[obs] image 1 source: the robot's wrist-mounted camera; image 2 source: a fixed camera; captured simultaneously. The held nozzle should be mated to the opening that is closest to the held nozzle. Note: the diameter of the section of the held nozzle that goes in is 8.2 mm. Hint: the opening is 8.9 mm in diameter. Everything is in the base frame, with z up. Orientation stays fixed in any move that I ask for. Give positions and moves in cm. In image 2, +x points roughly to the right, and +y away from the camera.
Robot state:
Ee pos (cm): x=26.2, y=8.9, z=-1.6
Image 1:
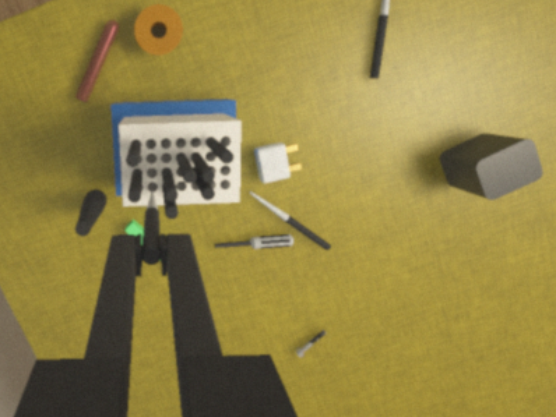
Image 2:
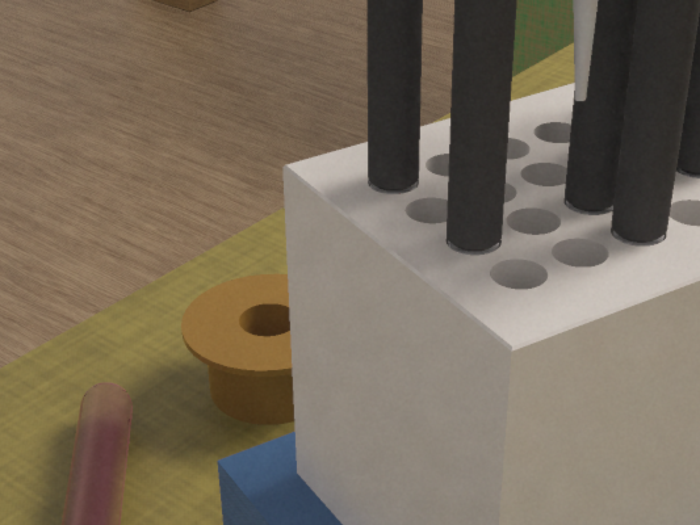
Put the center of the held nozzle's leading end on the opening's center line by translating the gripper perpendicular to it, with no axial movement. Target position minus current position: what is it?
x=0.2, y=-0.3, z=0.0
